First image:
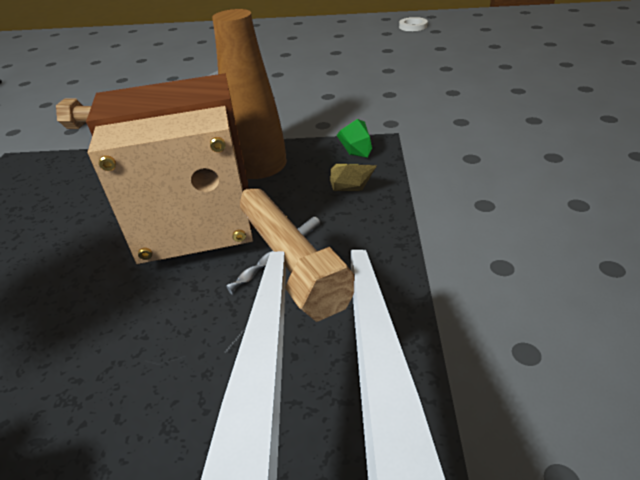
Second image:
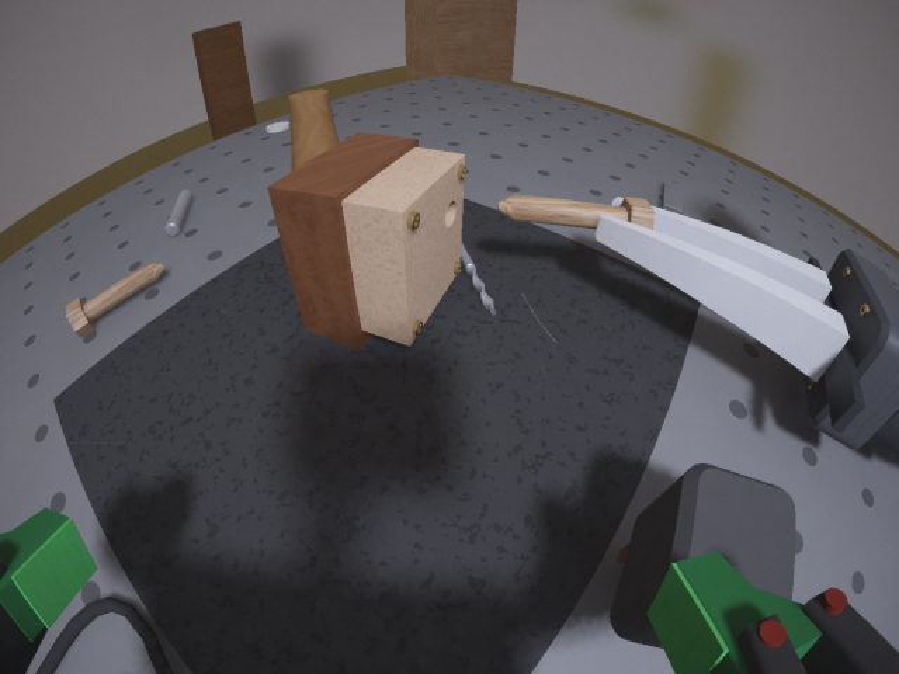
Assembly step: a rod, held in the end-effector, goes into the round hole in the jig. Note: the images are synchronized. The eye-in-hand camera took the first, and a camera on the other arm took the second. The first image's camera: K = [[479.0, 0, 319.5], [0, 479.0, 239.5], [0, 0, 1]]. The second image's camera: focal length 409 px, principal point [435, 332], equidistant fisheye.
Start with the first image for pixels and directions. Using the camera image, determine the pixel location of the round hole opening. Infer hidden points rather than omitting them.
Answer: [205, 180]

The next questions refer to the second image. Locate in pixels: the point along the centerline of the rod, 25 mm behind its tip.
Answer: [556, 211]

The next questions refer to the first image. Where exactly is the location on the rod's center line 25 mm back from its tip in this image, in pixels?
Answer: [273, 225]

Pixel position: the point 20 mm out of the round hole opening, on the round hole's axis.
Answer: [206, 207]

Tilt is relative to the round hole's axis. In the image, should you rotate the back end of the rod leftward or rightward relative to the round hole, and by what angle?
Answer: Leftward, 17°

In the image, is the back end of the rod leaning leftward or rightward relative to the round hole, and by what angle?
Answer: Rightward, 17°

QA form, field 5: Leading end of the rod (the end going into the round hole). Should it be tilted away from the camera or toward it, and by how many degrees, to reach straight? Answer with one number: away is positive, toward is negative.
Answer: -2°

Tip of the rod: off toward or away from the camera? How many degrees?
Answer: Away, 2°

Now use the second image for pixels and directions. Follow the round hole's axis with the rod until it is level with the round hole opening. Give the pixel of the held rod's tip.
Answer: [464, 198]

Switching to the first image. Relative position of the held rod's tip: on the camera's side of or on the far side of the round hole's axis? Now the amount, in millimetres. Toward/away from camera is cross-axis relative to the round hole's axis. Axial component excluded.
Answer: 1.3 mm to the camera's side

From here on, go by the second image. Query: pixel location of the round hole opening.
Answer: [450, 214]

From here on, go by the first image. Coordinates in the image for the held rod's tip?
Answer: [246, 193]

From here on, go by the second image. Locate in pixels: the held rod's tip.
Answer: [498, 206]

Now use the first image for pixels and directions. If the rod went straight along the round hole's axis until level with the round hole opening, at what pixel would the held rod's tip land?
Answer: [243, 173]

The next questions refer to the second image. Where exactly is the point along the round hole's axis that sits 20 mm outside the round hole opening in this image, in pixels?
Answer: [498, 225]

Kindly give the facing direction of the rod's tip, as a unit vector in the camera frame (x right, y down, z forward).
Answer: [-0.99, -0.08, 0.08]
